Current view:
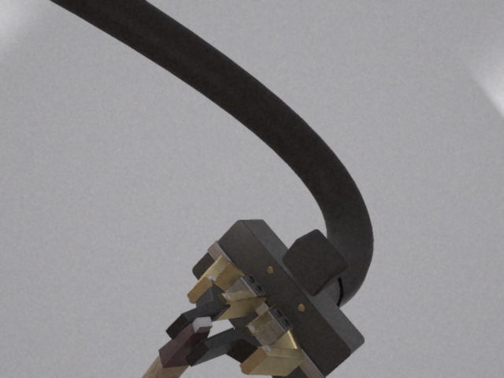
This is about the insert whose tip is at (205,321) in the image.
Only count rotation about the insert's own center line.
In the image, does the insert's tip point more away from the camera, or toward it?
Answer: Toward
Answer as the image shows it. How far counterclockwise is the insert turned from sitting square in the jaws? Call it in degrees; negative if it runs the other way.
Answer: -22
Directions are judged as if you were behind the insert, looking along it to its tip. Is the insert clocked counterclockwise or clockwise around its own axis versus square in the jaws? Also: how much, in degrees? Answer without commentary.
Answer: 22° counterclockwise
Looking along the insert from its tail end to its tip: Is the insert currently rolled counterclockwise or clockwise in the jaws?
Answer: Counterclockwise
